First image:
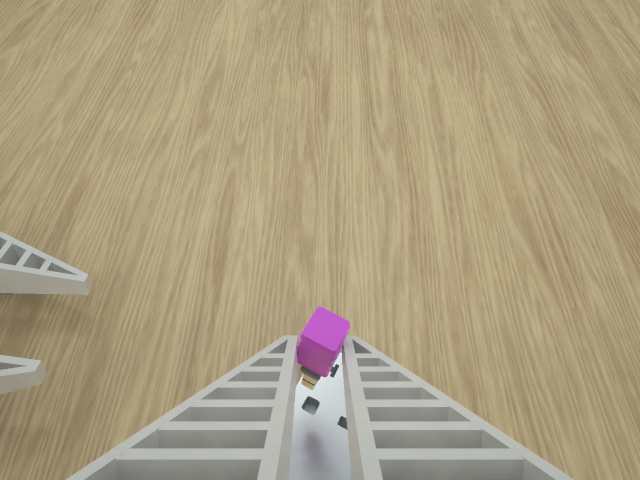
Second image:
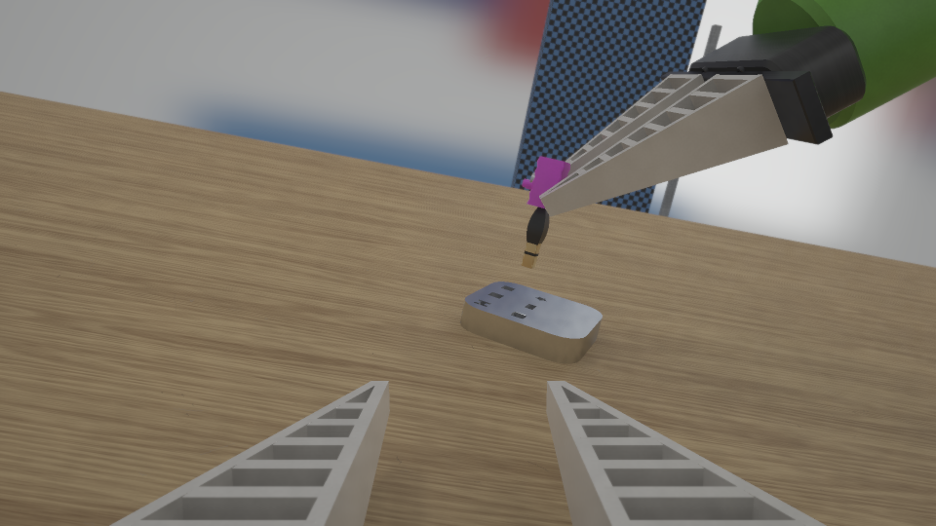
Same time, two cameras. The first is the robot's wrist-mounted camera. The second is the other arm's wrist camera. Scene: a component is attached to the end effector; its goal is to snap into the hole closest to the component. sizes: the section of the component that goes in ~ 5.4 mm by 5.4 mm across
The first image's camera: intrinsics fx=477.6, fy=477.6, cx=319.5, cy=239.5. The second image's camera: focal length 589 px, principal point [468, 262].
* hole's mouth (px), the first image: [310, 405]
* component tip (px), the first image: [309, 381]
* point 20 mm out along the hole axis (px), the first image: [311, 387]
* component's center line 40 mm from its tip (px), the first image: [322, 339]
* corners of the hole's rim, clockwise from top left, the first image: [307, 395], [320, 402], [313, 415], [301, 408]
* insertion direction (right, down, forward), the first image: [-0.04, 0.62, 0.79]
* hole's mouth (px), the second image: [518, 315]
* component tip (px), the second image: [528, 266]
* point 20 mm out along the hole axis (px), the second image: [528, 274]
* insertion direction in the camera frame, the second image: [-0.19, 0.95, 0.26]
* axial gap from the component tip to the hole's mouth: 23.8 mm
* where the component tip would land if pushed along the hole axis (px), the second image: [517, 315]
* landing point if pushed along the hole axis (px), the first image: [308, 402]

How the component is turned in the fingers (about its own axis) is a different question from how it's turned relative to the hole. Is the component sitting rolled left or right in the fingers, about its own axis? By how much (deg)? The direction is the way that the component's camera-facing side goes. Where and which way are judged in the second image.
left, 27°

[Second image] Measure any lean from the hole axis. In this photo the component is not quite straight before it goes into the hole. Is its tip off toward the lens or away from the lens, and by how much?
Toward the lens, 5°

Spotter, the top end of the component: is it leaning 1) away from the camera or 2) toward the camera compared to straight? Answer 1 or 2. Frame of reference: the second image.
1

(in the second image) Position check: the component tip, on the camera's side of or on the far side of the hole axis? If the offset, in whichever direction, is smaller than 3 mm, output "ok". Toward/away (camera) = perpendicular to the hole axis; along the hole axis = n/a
ok

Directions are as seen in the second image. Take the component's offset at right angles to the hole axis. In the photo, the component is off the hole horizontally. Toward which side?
The left side

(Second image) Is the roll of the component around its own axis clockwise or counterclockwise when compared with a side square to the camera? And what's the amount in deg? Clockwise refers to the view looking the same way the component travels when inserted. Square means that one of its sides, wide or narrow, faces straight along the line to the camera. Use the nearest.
Can't tell exactly from this view: probably between 42° clockwise and 3° clockwise. A closer look or another angle would help.

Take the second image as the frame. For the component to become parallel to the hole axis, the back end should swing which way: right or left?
left

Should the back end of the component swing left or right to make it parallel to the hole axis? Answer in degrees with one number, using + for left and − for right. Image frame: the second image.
+2

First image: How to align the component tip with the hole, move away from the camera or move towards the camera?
towards

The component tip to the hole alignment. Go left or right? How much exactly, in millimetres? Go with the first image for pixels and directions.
right, 1.0 mm
